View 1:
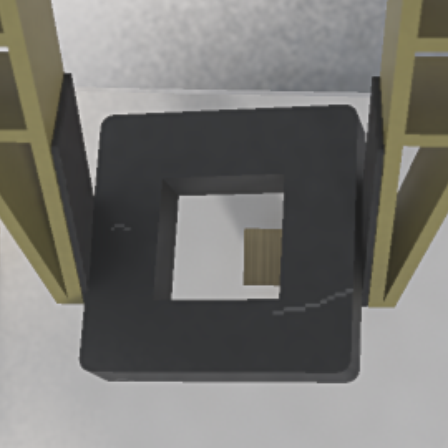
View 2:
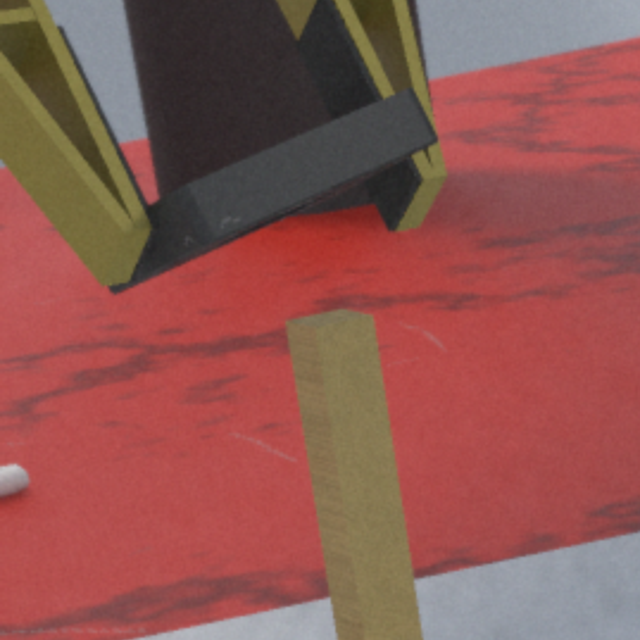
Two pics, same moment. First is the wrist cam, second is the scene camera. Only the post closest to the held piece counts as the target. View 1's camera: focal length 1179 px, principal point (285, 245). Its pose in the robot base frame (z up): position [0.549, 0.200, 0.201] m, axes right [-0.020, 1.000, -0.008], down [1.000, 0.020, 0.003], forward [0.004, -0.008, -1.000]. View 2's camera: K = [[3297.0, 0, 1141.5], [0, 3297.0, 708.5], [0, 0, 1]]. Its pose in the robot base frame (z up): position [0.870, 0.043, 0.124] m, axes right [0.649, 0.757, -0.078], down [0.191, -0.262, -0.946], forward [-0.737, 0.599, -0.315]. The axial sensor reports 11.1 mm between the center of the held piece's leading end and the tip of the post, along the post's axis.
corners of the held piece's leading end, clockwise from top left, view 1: (120, 135), (366, 125), (360, 383), (98, 381)
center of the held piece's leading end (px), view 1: (233, 252)
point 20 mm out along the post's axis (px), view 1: (268, 259)
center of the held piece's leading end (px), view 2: (274, 219)
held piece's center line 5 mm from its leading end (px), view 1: (221, 239)
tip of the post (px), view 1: (272, 257)

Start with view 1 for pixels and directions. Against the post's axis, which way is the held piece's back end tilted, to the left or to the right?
left
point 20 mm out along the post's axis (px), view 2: (299, 128)

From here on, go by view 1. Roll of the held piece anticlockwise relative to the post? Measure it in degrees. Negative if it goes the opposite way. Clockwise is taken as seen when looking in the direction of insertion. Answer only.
+0.5
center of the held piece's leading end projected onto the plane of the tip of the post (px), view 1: (238, 251)
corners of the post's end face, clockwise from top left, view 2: (285, 320), (343, 308), (373, 315), (314, 327)
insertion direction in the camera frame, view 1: [0.01, 0.00, 1.00]

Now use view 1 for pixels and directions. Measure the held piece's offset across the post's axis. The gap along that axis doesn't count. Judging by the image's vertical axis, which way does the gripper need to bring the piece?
Down
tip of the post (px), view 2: (329, 318)
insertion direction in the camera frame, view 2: [0.08, 0.95, 0.31]
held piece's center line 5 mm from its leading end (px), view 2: (252, 175)
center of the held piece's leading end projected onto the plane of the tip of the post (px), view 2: (292, 324)

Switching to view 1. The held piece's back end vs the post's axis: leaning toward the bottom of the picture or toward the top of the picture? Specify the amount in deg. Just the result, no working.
up, 16.4°
